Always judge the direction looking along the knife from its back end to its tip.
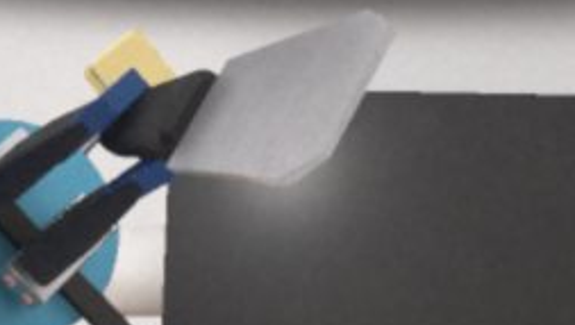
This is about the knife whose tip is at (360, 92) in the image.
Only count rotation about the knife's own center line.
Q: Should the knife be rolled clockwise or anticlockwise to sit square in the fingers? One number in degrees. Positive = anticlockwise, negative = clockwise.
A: +17
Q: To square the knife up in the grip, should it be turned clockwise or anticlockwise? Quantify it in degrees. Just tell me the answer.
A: anticlockwise, 17°
